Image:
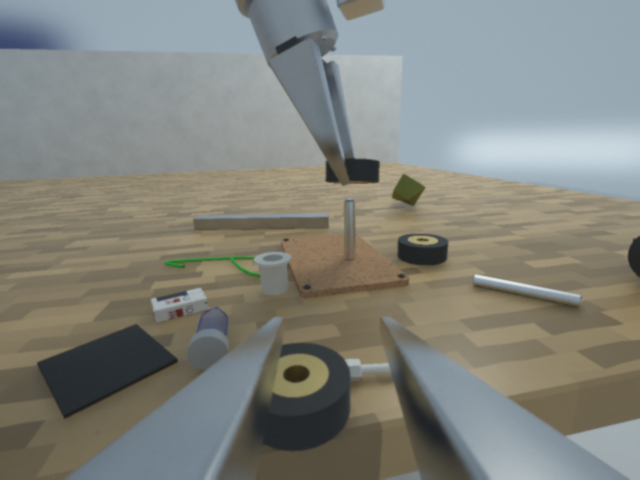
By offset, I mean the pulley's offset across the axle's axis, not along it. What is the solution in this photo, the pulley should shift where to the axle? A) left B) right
A
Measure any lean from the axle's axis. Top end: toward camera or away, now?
away
